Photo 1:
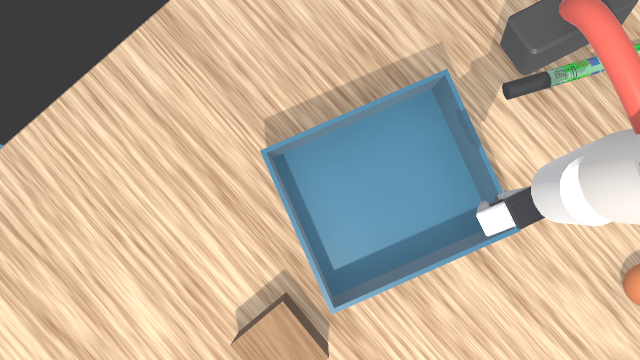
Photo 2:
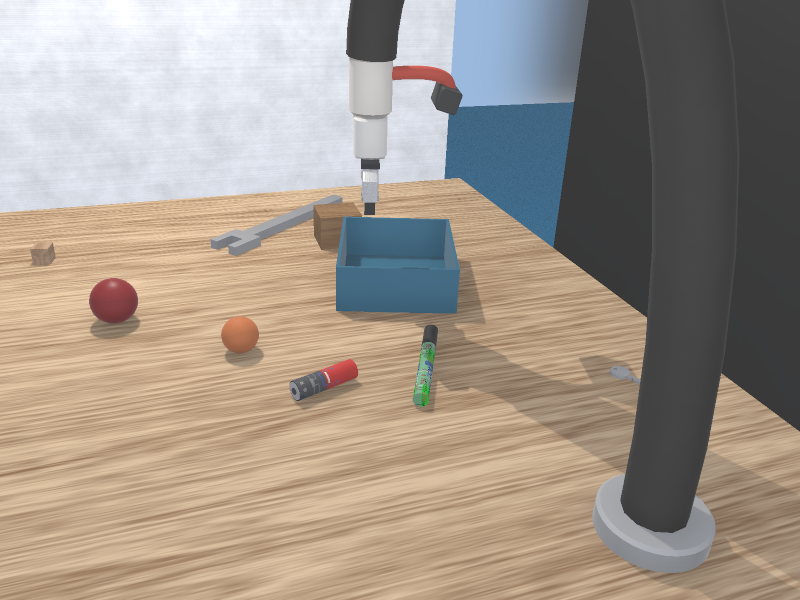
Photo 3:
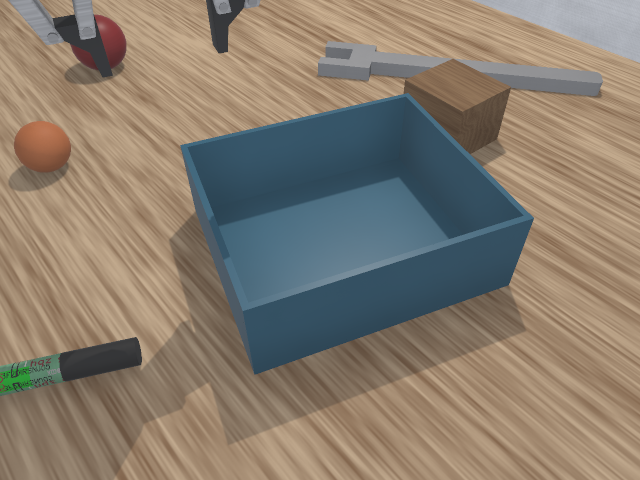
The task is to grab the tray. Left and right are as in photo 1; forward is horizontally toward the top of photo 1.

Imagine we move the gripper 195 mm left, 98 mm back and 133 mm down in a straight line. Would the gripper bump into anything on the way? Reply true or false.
true
